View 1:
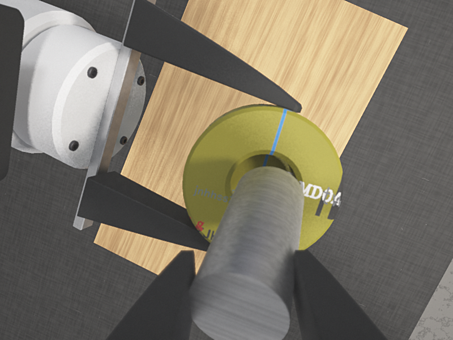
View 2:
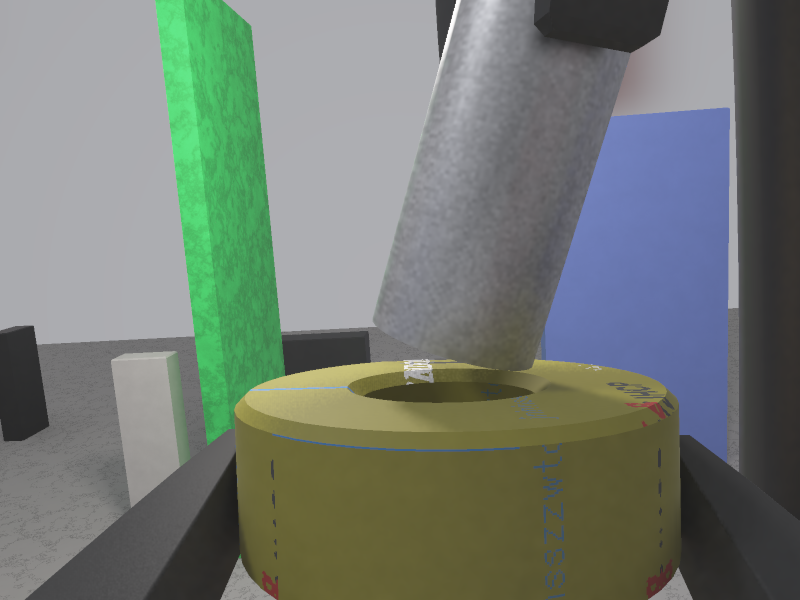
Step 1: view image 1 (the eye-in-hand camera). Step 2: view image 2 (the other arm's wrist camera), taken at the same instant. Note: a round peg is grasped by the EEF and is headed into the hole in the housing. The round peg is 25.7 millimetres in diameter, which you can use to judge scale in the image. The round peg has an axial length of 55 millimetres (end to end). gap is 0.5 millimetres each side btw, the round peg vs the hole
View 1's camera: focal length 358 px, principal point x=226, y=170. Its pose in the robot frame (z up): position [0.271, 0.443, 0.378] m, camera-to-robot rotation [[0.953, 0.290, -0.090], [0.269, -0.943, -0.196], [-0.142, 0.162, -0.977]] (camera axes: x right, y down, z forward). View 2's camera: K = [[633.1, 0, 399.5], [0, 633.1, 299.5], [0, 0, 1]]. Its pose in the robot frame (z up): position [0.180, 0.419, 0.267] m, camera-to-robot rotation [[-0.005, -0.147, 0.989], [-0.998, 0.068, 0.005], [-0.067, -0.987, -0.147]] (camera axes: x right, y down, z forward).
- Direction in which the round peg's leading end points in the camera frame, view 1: [0.25, -0.45, 0.86]
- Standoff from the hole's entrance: 6.4 mm
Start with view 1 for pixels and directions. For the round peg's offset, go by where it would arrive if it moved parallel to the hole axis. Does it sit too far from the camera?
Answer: Yes.
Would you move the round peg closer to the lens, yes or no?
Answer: Yes
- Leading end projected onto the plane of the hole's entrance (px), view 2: x=453, y=380
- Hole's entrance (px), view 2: x=447, y=383
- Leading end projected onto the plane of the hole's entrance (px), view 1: x=268, y=192
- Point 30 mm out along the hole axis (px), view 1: x=269, y=215
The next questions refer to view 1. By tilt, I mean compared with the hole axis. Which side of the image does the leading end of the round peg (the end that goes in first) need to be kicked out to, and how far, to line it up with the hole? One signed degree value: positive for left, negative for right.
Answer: 15°
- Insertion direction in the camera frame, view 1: [0.04, -0.23, 0.97]
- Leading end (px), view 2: x=452, y=339
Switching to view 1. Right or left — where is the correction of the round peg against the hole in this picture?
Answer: Left
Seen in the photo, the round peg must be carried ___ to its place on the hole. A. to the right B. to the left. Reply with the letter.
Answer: B
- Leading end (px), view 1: x=269, y=197
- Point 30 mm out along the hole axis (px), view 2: x=442, y=185
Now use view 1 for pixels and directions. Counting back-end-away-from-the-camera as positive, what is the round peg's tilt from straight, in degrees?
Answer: 11 degrees
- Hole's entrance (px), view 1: x=263, y=188
